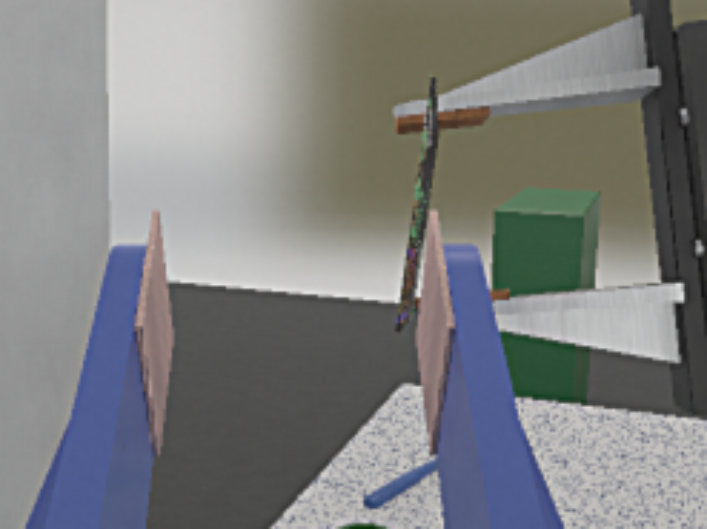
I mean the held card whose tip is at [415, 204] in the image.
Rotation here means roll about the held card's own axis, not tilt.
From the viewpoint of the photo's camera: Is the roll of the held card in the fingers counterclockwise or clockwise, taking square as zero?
Clockwise
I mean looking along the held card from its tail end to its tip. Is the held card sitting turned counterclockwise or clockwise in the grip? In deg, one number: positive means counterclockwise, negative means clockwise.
14
